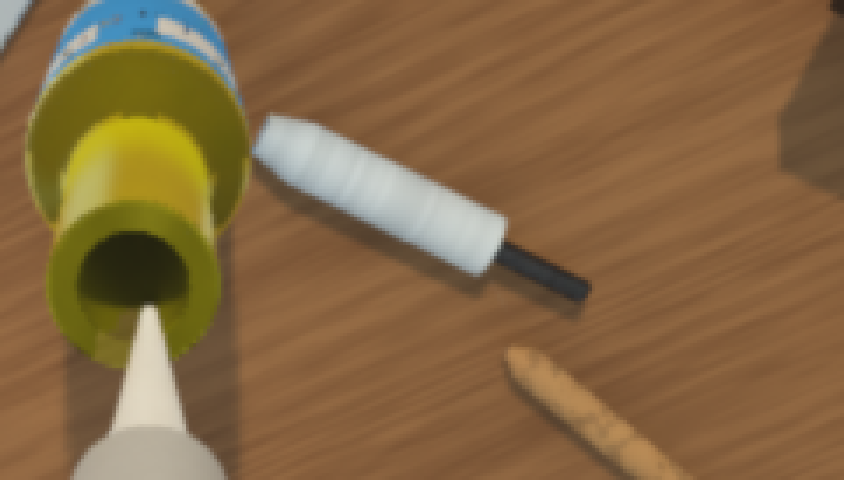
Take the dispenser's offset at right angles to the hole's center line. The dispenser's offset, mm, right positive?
1 mm
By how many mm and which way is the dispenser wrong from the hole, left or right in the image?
1 mm right
